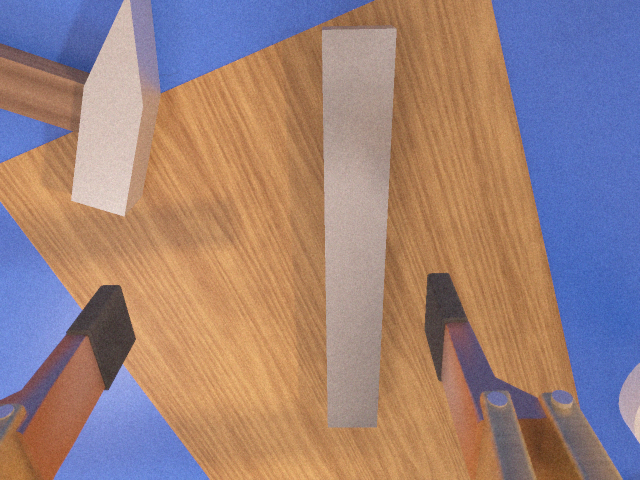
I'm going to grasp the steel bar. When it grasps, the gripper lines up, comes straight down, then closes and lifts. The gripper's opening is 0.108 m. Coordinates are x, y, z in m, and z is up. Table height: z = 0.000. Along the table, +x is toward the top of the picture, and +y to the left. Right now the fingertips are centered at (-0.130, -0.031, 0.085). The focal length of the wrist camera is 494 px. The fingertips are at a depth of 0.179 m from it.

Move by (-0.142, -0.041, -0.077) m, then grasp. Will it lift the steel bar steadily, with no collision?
No.

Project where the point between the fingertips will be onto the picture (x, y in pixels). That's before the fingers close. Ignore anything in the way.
(361, 422)

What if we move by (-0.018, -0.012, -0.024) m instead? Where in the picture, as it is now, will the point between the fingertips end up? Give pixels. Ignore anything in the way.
(310, 309)

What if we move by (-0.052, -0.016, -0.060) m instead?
(321, 322)

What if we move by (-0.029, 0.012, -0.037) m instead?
(260, 312)
